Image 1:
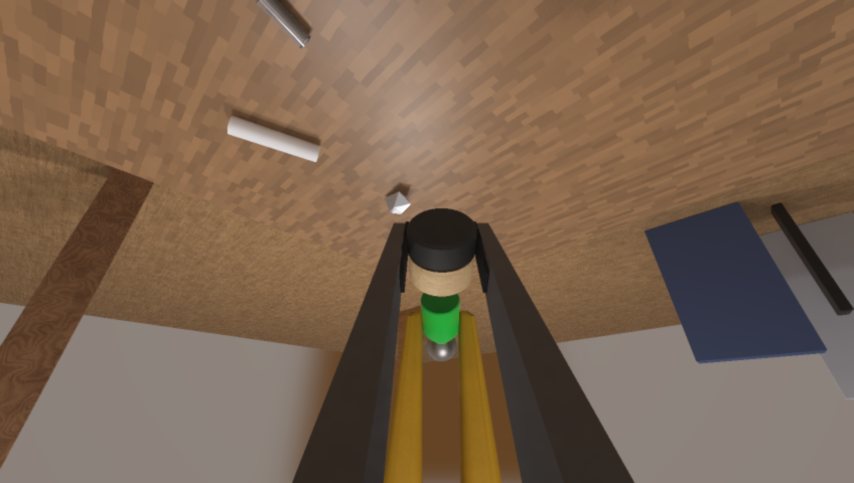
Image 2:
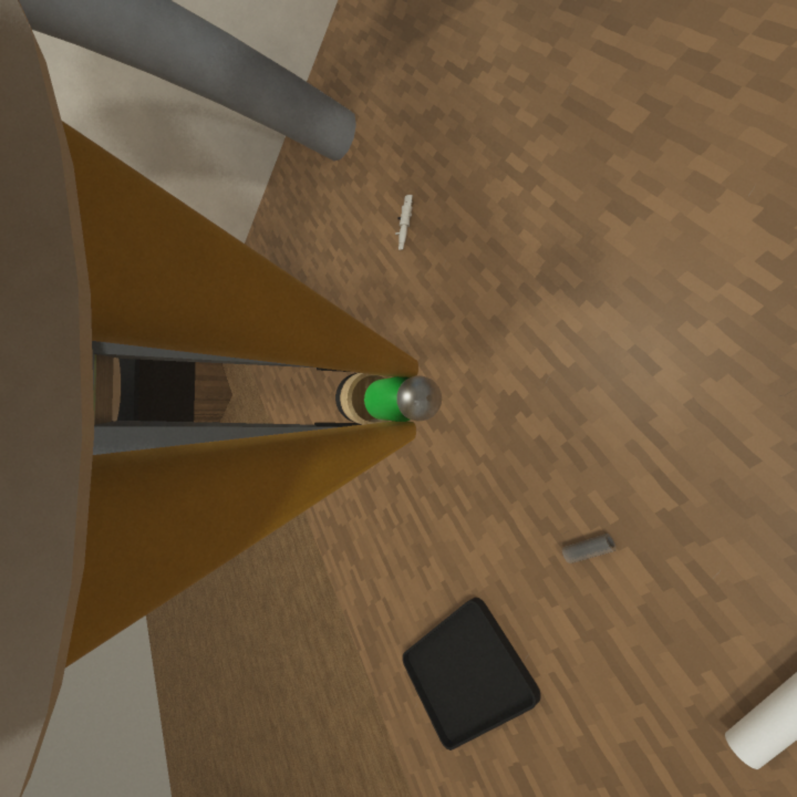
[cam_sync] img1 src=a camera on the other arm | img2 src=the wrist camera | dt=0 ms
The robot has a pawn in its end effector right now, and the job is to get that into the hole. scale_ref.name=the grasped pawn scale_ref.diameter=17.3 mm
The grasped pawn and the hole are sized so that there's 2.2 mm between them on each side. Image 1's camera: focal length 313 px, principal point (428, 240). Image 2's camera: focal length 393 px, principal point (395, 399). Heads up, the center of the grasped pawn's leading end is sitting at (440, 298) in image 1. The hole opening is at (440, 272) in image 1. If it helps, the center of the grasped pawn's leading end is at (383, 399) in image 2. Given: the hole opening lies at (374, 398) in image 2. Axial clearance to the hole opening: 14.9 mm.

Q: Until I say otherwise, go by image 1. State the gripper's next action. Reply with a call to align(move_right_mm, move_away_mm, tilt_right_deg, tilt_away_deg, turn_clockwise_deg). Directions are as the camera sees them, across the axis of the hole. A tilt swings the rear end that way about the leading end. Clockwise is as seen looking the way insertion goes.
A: align(0.1, 1.0, -2, 0, 0)
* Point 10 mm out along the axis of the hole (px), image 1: (440, 289)
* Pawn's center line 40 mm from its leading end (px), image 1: (441, 350)
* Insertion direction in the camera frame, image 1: [-0.01, -0.78, -0.62]
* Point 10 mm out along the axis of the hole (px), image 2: (381, 399)
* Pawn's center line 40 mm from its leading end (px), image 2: (425, 398)
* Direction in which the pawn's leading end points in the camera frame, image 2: [-0.37, 0.01, 0.93]
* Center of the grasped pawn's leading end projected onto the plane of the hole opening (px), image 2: (372, 398)
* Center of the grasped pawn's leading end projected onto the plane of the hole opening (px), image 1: (440, 274)
